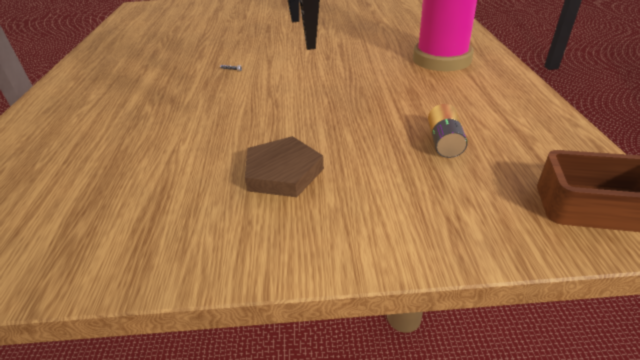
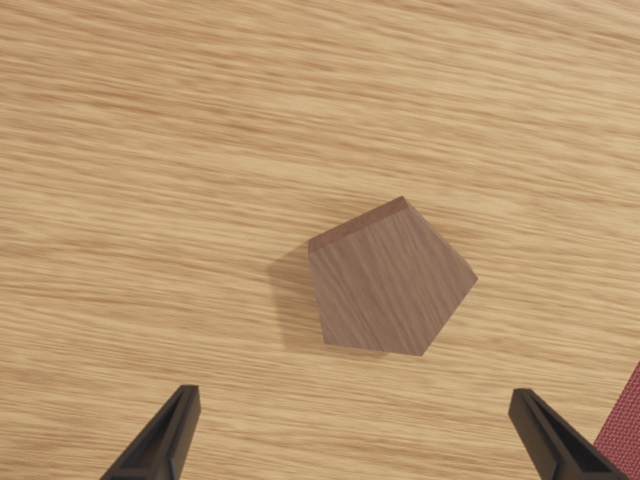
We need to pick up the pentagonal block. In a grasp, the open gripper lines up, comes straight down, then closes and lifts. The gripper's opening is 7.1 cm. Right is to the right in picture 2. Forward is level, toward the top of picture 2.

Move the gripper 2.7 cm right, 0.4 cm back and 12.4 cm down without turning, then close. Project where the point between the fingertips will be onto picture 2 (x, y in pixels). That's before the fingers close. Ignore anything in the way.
(390, 221)

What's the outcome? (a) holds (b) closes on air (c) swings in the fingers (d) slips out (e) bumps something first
d
